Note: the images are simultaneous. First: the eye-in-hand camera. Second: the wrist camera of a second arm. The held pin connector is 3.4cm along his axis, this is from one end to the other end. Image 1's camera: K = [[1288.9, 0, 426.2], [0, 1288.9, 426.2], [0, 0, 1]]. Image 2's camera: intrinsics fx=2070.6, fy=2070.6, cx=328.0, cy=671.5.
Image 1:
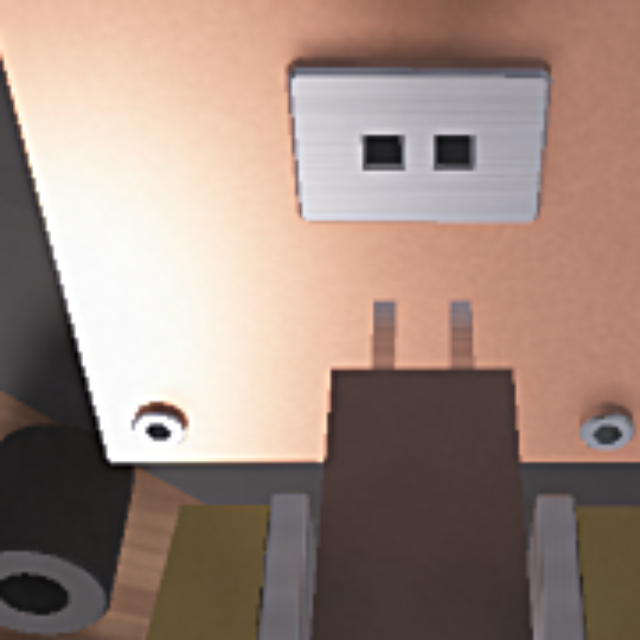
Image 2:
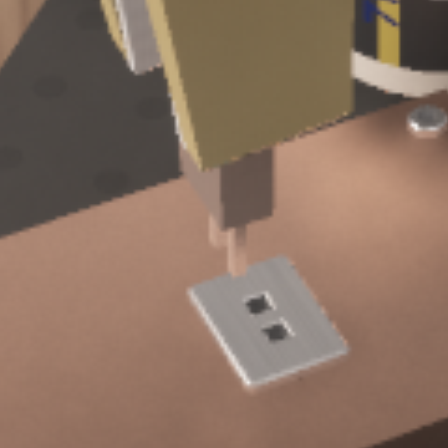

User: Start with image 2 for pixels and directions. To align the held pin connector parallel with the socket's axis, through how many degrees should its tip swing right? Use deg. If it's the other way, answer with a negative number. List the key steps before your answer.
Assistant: Tip at (227, 257)
10 mm back along its center line: (226, 187)
If it were straight, that would be at (222, 189)
The difference has a component of 4.5 px right
At about 9.22 px/mm, that's 4.5 / 9.22 = 0.5 mm
Its back end leans asin(0.5 / 10) = 3° that way, so its tip points left
=> 3
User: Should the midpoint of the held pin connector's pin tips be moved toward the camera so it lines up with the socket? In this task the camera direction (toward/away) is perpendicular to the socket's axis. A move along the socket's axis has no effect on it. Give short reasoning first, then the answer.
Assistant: Image 2: tip at (227, 257), socket at (267, 316)
Image 1: tip at (422, 309), socket at (419, 152)
Let g be the gap along the axis, d the offset away from image 2's camera, and s the offset to the right in image 2
s ≈ -4.1 mm
In image 2 it looks 6.9 mm out along the axis: 0.71 g + 0.71 d + 0.01 s = 6.9
In image 1 it looks 0.3 mm across the axis (right is positive): -0.93 d + 0.36 s = 0.3
Solving: g = 11.7 mm, d = -1.9 mm
=> No
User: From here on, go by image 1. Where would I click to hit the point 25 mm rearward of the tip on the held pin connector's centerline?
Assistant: (421, 602)
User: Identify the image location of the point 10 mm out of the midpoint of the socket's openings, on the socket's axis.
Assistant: (418, 242)
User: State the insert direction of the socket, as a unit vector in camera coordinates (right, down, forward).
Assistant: [0.00, -0.74, 0.68]
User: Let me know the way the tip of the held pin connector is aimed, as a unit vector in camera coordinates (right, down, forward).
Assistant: [0.00, -0.70, 0.71]
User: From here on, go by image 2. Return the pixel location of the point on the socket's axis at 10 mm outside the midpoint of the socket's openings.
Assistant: (263, 253)
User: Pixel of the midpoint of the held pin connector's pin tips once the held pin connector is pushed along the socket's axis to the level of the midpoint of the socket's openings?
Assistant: (234, 331)
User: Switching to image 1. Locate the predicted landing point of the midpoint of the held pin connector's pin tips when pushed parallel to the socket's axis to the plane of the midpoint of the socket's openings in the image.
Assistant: (423, 202)
